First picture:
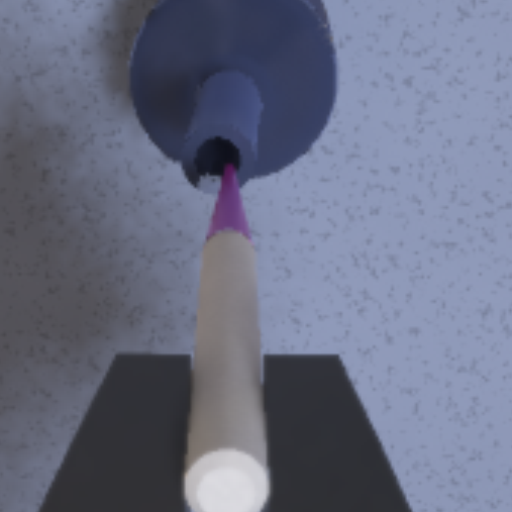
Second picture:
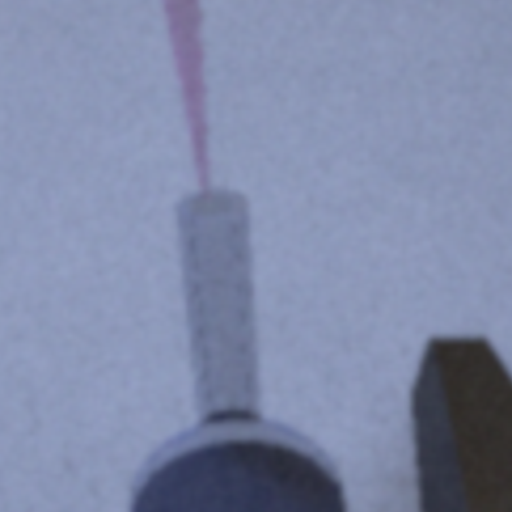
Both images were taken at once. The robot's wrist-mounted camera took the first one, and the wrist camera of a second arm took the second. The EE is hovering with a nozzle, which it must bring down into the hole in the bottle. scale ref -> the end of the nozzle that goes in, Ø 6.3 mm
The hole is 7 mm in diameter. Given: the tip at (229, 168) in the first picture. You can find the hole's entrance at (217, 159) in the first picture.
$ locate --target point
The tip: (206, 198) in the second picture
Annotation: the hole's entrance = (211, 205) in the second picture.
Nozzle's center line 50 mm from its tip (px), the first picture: (228, 275)
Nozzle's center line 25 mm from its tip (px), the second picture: (187, 47)

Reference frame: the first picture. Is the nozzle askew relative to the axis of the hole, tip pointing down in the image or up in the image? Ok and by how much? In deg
Down, 1°
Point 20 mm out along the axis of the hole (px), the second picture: (202, 85)

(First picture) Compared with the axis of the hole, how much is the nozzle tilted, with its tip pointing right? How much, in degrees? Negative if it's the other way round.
-2

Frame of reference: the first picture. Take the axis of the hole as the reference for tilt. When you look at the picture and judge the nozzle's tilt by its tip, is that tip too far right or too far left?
The tip is too far left.
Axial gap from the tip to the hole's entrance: 0 mm
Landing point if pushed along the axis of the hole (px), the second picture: (206, 199)
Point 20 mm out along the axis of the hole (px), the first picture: (210, 196)
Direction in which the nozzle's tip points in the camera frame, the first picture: [-0.03, -0.30, 0.95]
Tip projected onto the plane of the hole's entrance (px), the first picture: (229, 168)

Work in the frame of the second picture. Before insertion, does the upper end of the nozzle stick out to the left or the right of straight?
left
